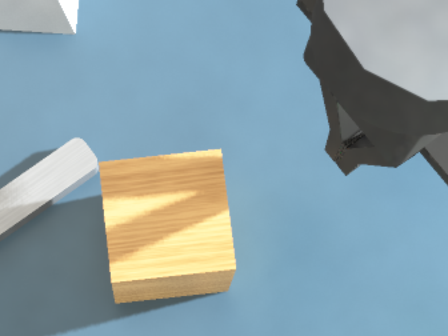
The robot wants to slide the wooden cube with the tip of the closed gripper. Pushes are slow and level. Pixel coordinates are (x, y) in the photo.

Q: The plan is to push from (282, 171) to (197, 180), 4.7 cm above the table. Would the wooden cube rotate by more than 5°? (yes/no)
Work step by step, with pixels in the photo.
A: In the photo, it goes mostly left.
The center of mass is at (166, 229). Projected to the push's height, it's at (166, 218).
The push's line passes above the center of mass.
Pushing left, above the center of mass, turns it counterclockwise.
Answer: yes
